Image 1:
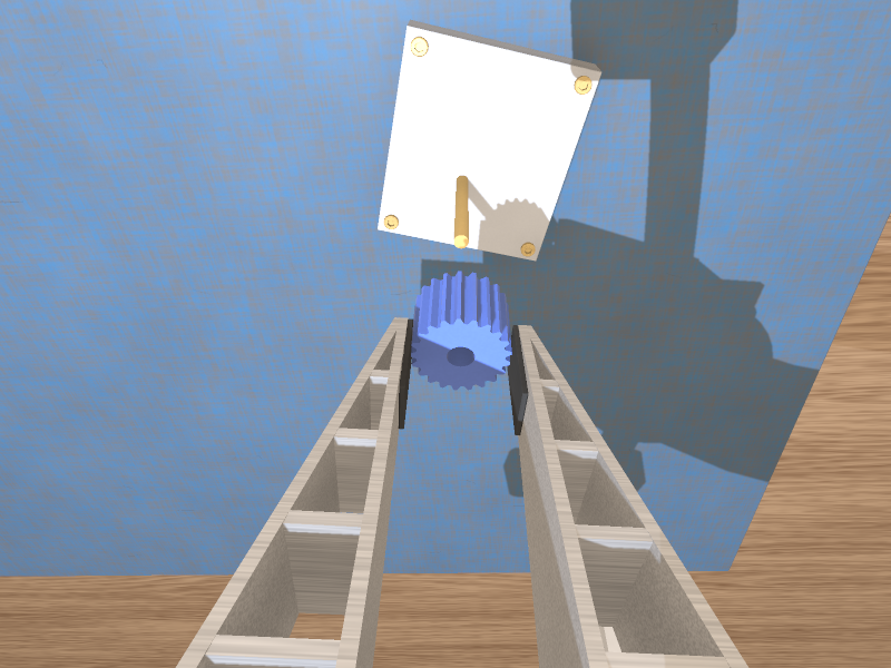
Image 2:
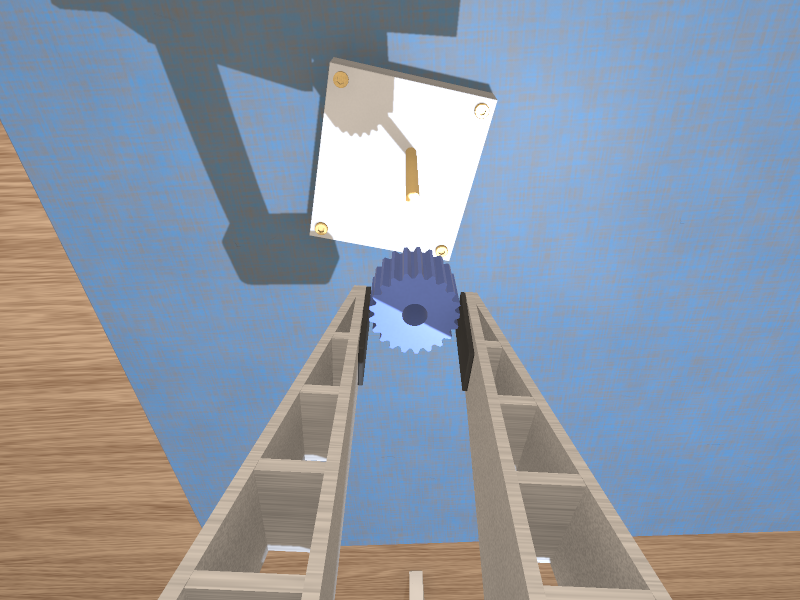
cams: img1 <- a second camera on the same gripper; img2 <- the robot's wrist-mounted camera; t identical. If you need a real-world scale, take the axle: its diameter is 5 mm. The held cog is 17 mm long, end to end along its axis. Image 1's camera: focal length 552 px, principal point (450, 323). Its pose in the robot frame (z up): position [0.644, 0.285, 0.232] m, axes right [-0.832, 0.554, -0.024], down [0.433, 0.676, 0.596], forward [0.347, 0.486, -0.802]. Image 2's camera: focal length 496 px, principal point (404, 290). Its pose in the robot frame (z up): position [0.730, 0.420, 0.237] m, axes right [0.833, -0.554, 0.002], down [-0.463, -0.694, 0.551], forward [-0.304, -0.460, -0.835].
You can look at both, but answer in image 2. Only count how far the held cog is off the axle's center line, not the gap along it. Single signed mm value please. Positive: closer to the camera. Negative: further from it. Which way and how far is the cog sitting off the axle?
-6.5
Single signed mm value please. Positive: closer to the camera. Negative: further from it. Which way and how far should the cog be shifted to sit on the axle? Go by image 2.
6.5
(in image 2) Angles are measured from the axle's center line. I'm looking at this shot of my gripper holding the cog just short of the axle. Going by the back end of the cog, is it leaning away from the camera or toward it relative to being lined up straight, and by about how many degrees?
Toward the camera, 6.0°
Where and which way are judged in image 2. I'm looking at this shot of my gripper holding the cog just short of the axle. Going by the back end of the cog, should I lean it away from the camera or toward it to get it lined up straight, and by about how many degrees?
Away from the camera, 6.0°
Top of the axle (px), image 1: (461, 241)
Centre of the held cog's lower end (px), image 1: (461, 308)
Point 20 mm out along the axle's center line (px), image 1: (460, 273)
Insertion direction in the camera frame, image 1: [0.02, -0.60, 0.80]
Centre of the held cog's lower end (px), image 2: (413, 284)
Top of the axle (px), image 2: (412, 198)
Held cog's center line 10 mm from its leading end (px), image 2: (414, 301)
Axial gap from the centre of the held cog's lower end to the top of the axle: 48.1 mm
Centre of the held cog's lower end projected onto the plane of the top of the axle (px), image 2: (411, 215)
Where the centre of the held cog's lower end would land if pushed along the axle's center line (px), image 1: (462, 224)
